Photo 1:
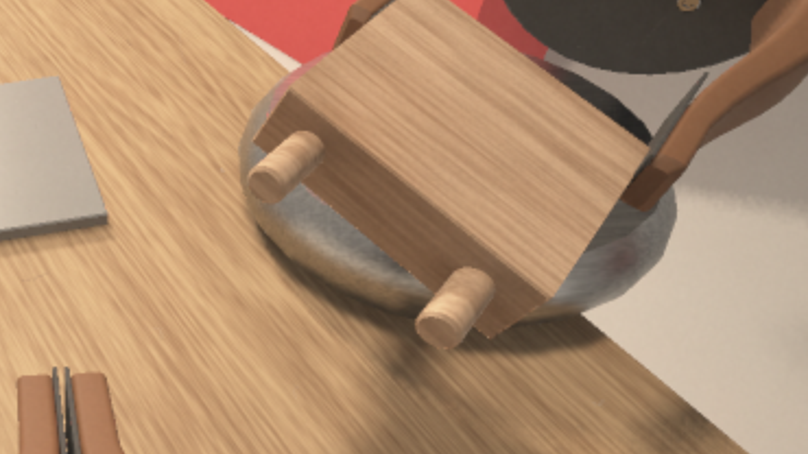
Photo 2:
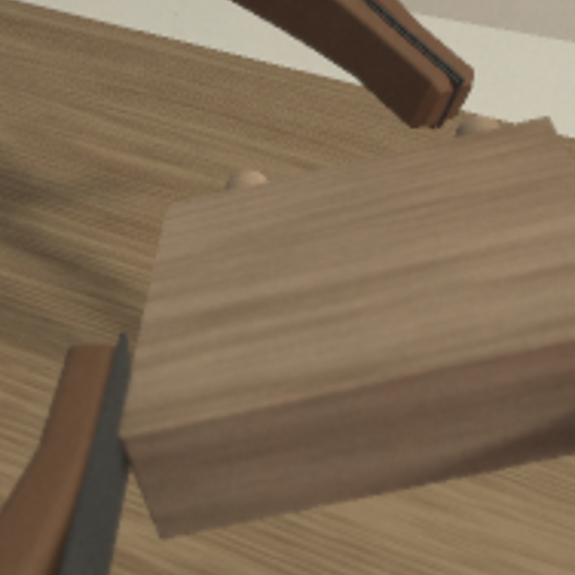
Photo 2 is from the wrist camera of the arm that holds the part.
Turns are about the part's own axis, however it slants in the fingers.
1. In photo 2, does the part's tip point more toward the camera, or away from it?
away
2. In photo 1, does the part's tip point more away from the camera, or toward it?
toward
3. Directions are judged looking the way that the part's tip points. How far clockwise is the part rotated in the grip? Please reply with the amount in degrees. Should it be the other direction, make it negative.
-12
